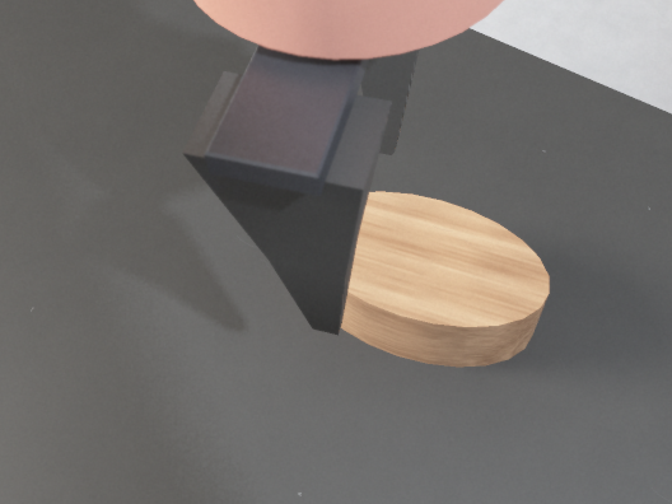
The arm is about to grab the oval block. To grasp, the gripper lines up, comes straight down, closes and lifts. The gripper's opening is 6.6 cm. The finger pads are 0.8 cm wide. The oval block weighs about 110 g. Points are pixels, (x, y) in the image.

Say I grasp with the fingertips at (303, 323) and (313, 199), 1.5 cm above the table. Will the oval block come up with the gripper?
No.
